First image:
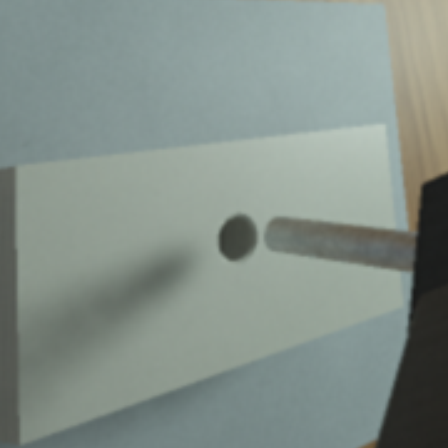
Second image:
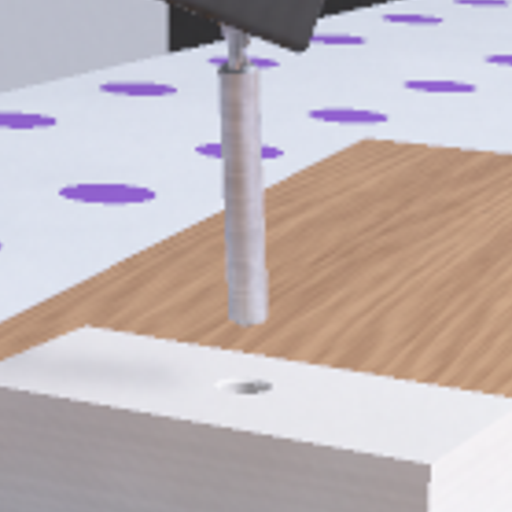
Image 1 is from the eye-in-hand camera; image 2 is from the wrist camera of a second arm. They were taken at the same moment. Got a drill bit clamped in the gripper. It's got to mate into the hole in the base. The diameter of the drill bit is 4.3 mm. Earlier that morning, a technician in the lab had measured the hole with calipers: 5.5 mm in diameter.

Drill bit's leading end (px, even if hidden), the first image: (275, 233)
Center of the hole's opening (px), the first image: (237, 238)
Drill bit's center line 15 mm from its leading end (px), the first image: (358, 244)
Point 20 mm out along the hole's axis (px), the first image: (342, 232)
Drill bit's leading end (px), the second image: (248, 319)
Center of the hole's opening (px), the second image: (243, 385)
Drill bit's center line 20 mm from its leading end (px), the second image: (241, 138)
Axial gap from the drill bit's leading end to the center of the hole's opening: 7.4 mm
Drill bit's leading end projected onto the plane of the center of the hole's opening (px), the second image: (247, 385)
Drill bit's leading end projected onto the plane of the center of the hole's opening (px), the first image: (239, 235)
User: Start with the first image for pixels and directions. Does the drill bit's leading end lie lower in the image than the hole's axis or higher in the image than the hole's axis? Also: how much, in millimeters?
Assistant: 0.4 mm higher
